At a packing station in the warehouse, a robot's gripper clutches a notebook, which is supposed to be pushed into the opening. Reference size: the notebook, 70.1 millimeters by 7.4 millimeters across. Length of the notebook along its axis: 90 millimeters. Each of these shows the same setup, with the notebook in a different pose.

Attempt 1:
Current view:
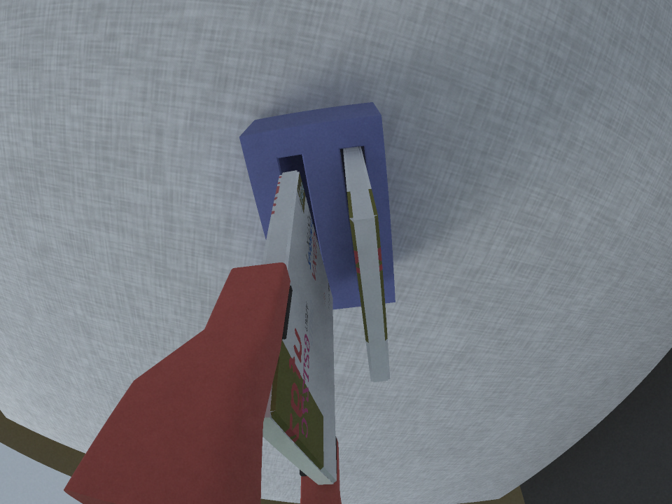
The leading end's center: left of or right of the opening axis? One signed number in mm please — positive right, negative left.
2.3
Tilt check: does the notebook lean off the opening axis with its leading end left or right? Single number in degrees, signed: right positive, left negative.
-2
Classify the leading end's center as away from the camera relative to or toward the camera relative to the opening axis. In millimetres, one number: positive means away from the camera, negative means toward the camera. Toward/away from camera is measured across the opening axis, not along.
-1.8
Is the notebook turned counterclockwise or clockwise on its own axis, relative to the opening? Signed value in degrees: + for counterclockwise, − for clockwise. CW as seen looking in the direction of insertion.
2
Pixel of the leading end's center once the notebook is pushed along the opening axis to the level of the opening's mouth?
[310, 229]
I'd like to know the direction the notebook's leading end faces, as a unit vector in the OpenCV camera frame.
[-0.03, -0.67, 0.74]

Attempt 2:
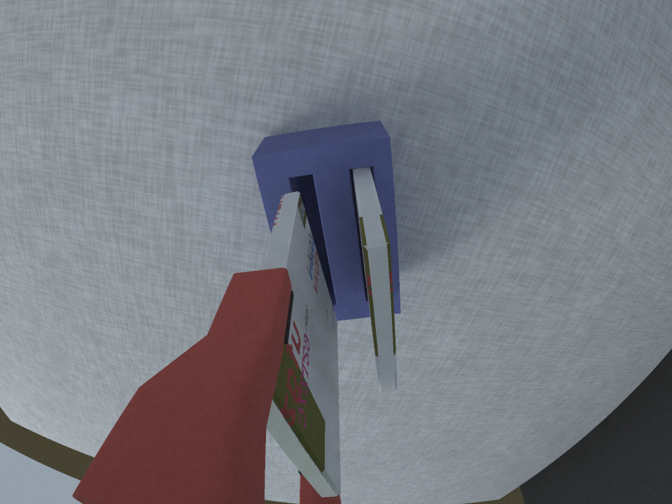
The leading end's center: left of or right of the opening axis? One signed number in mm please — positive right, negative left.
-0.8
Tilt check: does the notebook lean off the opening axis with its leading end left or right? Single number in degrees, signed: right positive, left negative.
0
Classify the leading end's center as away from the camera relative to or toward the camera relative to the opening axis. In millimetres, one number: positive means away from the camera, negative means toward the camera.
0.7
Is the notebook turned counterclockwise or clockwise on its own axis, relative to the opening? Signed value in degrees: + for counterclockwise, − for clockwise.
4
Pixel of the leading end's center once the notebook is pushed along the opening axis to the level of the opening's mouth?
[313, 249]
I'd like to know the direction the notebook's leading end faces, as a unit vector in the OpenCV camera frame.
[-0.02, -0.55, 0.84]

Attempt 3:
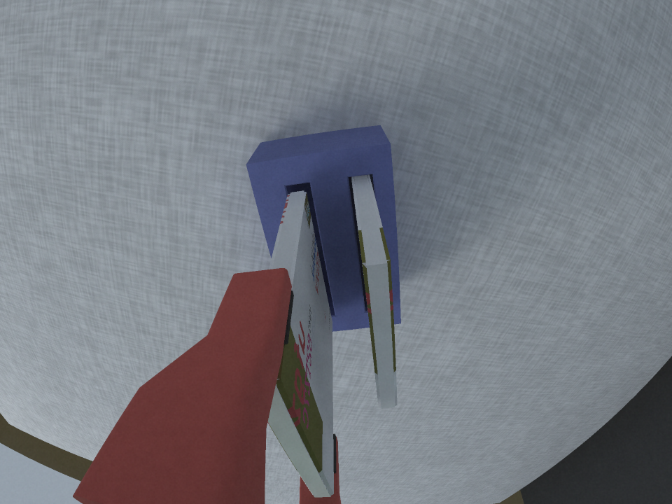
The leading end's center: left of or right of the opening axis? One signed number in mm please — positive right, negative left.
0.0
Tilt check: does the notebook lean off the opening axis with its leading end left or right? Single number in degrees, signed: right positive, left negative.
0
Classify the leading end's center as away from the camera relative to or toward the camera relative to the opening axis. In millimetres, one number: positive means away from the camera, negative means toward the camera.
0.0
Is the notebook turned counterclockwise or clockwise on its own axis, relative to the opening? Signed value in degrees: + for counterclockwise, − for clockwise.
0
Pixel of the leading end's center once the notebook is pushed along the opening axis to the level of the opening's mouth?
[312, 258]
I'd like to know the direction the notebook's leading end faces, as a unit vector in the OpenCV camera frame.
[-0.02, -0.55, 0.84]

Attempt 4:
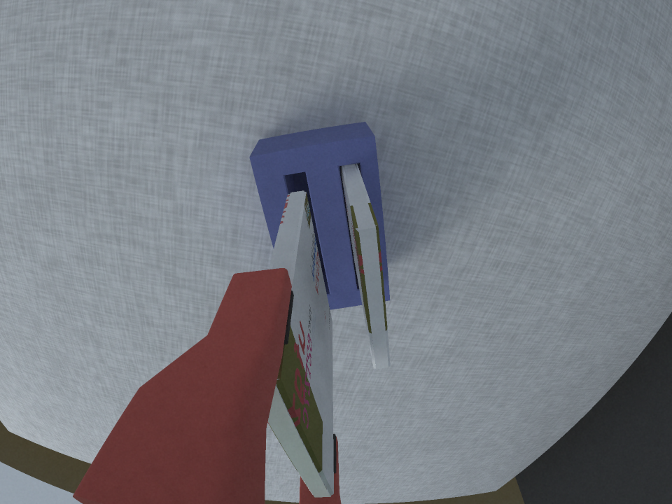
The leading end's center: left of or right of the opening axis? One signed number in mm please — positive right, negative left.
1.7
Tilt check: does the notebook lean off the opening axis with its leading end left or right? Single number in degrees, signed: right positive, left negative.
3
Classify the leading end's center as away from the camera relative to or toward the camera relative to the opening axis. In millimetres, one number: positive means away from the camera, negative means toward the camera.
-3.0
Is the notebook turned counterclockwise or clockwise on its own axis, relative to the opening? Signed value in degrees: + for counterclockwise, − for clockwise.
0
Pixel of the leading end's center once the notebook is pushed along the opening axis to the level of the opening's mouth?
[312, 235]
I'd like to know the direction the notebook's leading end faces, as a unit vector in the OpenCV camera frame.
[-0.02, -0.55, 0.84]

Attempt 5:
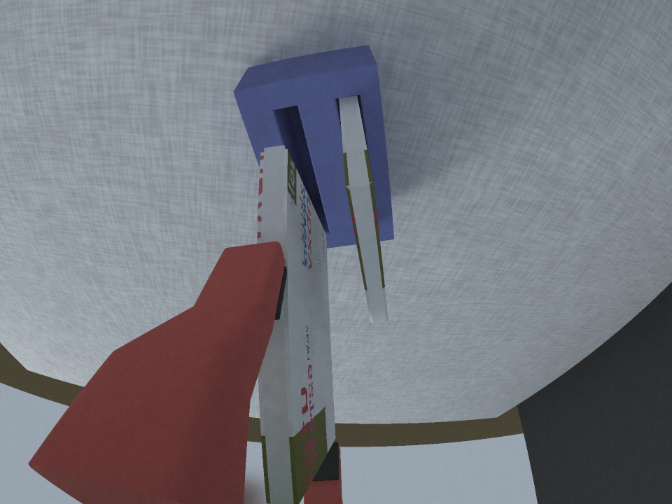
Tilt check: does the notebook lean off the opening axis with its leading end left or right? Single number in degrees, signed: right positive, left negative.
-4
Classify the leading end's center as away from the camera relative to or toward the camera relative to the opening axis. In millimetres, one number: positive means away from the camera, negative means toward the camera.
-17.2
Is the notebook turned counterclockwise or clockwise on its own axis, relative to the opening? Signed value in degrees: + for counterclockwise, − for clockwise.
-2
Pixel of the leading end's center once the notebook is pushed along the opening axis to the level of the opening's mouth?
[305, 146]
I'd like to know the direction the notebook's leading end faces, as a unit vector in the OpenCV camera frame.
[-0.05, -0.96, 0.28]
